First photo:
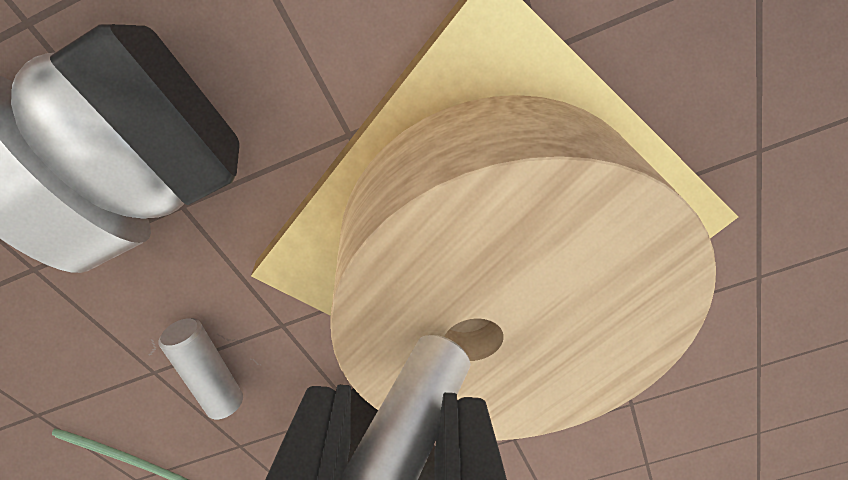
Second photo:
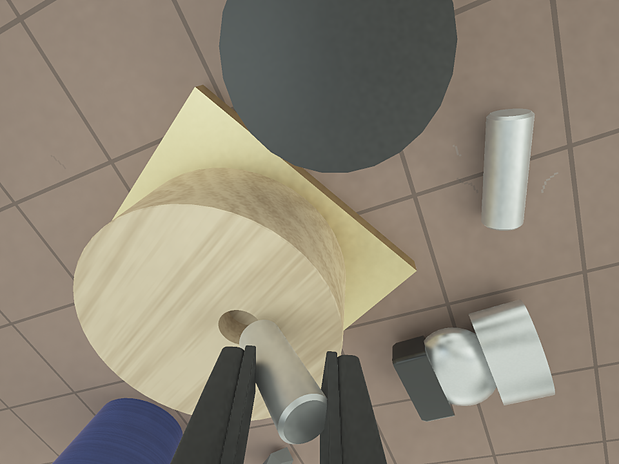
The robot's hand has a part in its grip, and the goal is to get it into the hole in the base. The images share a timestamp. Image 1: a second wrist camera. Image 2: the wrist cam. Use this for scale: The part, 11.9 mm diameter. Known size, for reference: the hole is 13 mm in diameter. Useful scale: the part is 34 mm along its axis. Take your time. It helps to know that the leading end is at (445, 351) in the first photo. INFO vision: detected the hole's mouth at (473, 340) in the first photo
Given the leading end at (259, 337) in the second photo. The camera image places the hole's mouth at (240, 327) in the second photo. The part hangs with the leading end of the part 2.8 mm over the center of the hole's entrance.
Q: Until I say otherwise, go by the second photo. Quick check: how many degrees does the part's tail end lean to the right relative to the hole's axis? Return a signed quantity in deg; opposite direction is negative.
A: +25
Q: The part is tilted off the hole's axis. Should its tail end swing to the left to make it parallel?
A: yes
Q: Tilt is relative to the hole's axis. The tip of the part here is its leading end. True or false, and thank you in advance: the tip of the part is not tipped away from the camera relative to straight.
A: False
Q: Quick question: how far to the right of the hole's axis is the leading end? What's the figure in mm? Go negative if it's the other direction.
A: +6.1
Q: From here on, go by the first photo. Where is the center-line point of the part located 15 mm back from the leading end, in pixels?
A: (412, 414)
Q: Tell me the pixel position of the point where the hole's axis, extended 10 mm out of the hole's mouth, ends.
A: (481, 378)
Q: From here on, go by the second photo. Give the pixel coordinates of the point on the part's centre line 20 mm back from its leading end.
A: (283, 380)
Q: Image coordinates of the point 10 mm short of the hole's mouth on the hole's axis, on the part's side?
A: (229, 353)
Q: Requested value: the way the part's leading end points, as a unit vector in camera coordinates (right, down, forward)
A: [-0.41, -0.26, 0.88]
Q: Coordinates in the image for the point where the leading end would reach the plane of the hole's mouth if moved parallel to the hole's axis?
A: (261, 330)
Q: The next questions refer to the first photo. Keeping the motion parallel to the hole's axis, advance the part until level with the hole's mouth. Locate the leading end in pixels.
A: (443, 340)
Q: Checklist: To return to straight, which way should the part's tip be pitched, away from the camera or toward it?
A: The tip should be pitched 6° away from the camera.
